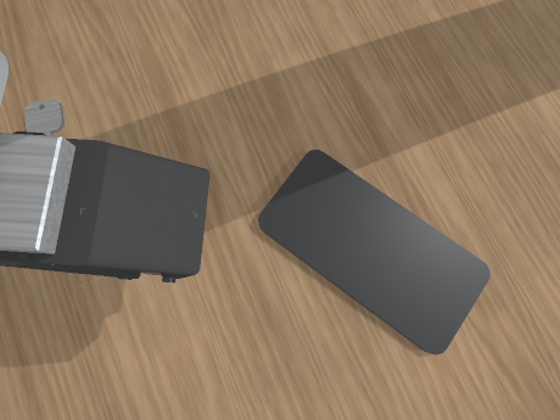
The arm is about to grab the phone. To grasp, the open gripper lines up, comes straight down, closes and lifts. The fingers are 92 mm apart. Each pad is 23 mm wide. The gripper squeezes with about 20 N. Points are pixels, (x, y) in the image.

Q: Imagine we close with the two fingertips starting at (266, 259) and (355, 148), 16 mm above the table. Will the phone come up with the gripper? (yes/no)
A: no
